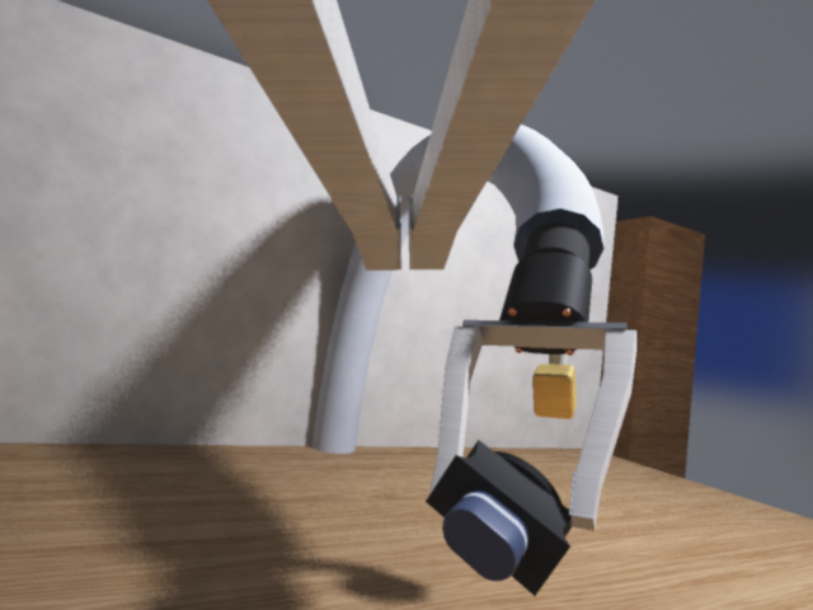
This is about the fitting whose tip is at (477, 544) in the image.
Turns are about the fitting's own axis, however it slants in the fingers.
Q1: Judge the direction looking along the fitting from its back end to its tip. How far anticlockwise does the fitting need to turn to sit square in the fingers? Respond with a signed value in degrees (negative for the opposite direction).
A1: -32
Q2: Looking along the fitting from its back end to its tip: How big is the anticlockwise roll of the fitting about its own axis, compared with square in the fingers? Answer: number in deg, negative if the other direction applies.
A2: 32
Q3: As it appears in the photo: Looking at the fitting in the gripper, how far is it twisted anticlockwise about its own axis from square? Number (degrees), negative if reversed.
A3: -32
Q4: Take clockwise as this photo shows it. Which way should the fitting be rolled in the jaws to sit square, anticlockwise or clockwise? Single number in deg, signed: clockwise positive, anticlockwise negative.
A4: -32
